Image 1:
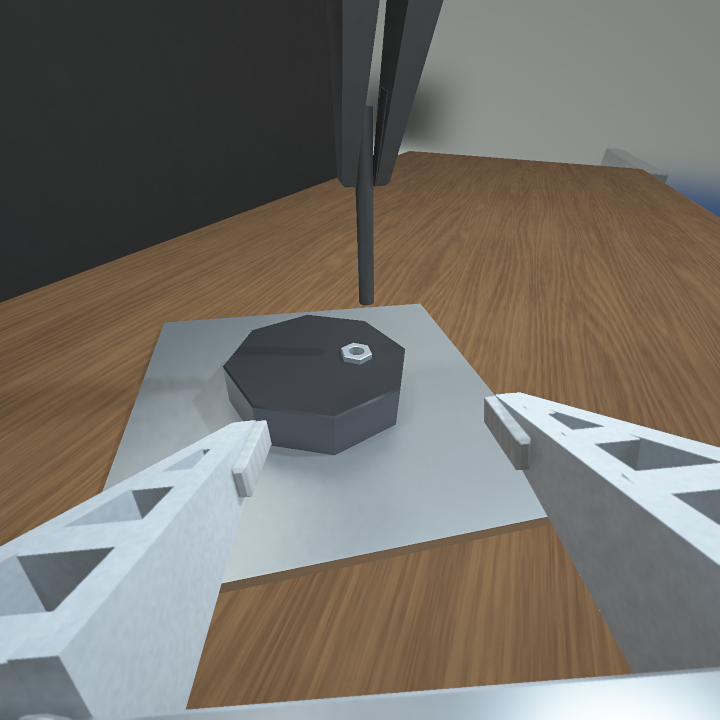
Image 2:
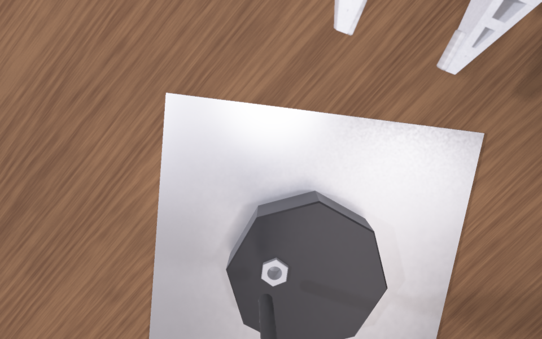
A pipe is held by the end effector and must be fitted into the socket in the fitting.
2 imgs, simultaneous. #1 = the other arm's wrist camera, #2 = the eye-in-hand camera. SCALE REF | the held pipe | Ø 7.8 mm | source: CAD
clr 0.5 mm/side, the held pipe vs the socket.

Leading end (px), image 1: x=366, y=302
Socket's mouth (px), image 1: x=356, y=350
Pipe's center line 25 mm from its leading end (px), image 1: x=365, y=255
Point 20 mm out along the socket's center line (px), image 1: x=357, y=318
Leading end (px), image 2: x=265, y=300
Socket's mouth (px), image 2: x=274, y=273
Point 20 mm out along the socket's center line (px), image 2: x=274, y=290
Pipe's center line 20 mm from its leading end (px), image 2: x=267, y=322
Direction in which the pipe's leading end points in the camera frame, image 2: [-0.07, -0.20, 0.98]
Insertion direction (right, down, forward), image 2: [0.00, -0.20, 0.98]
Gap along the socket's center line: 28.4 mm
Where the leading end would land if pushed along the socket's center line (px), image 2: x=266, y=275
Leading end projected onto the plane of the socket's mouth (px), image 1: x=364, y=348
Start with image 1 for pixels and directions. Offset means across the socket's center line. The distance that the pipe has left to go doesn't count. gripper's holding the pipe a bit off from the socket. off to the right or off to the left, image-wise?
to the right
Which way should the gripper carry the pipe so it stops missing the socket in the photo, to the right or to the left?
It should carry it to the left.
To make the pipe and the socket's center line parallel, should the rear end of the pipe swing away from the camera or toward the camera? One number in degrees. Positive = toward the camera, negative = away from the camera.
-1
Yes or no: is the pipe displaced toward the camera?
No
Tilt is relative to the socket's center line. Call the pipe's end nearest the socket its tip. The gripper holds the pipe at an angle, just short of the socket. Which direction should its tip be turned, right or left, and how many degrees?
Left, 4 degrees
